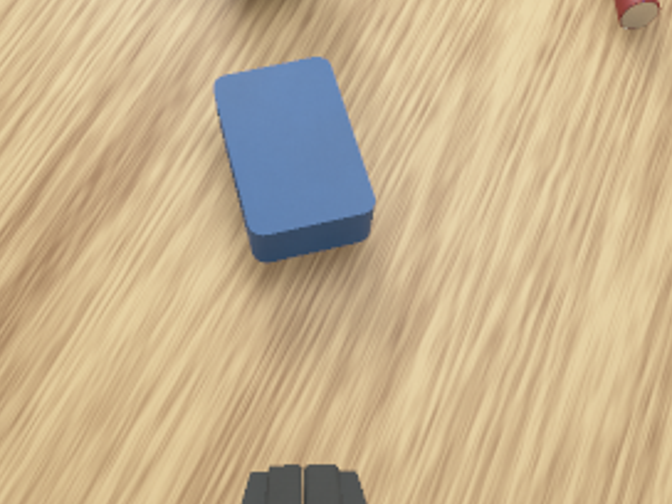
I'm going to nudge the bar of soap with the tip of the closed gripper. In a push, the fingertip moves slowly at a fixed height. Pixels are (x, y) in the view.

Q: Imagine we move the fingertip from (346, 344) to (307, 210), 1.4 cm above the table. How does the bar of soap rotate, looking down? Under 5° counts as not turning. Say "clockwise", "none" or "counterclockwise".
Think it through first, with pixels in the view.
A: In the view, it goes mostly up.
The center of mass is at (292, 158).
The push's line passes through the center of mass.
Pushing up, through the center of mass, slides it with almost no turn.
Answer: none
